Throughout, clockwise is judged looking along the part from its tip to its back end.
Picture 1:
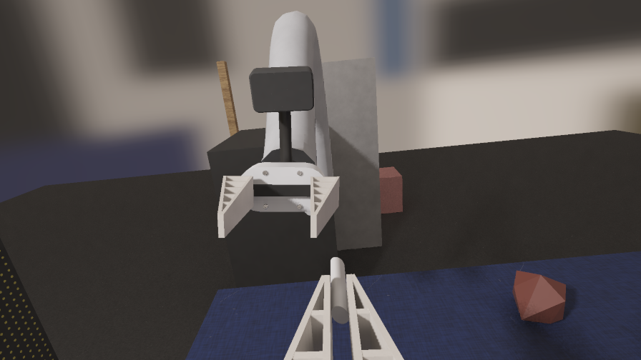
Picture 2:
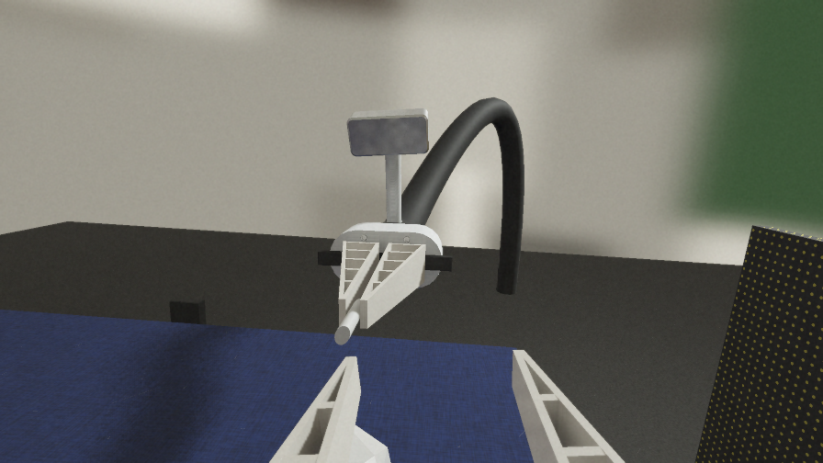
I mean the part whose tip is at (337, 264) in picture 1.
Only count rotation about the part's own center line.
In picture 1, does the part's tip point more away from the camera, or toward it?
away

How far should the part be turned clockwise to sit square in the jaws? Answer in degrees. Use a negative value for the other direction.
-22.7

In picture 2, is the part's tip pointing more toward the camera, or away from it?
toward
